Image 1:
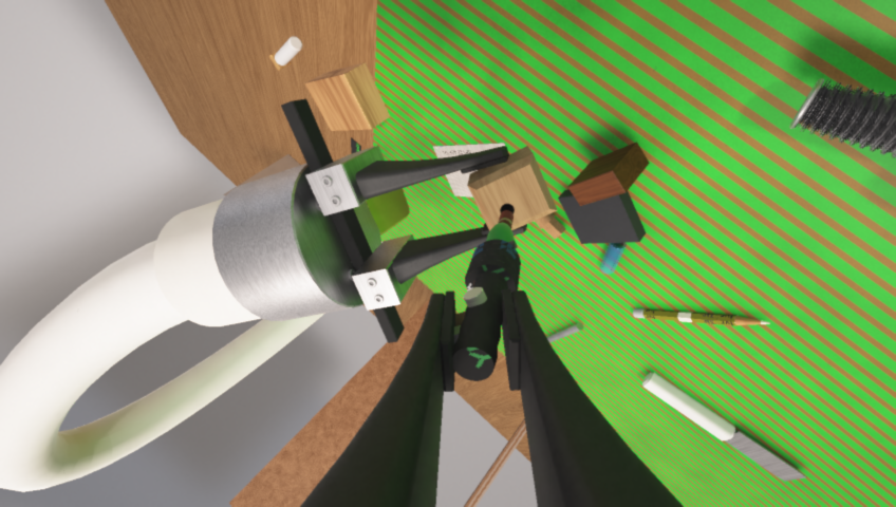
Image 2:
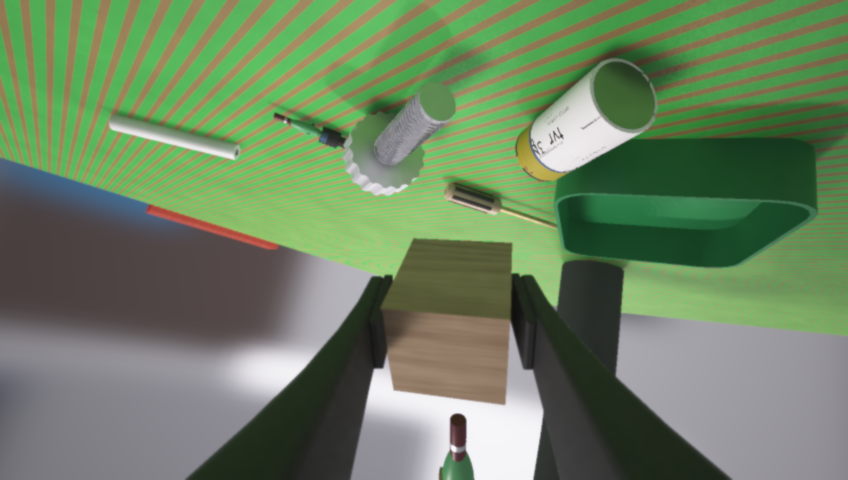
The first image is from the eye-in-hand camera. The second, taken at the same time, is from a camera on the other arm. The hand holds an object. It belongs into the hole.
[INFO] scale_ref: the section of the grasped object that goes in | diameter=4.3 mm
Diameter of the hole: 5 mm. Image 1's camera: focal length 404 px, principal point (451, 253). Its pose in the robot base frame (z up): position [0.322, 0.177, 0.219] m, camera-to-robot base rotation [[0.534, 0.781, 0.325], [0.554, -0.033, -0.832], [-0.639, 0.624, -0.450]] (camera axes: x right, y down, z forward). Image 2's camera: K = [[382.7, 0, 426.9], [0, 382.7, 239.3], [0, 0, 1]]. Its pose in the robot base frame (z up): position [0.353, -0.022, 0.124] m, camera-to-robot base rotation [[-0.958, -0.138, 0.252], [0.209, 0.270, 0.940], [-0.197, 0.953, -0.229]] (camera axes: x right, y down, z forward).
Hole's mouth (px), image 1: (507, 210)
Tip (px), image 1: (506, 216)
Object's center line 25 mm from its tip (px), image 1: (499, 249)
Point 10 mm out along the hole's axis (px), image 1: (508, 218)
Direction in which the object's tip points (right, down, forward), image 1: [0.20, -0.42, 0.88]
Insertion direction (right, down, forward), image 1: [0.08, -0.37, 0.93]
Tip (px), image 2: (458, 419)
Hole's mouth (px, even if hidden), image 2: (442, 368)
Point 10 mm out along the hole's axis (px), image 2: (444, 398)
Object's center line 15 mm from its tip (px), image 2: (458, 462)
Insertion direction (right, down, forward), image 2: [-0.06, -0.87, -0.49]
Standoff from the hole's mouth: 17.7 mm
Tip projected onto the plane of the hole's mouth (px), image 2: (456, 368)
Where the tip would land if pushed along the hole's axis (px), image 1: (504, 202)
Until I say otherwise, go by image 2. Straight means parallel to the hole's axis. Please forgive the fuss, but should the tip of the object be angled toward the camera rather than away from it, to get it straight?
Yes
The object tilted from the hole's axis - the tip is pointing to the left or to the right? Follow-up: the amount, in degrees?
2° right
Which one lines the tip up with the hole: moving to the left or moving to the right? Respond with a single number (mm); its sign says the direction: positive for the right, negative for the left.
-3.1
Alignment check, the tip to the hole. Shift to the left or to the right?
Left
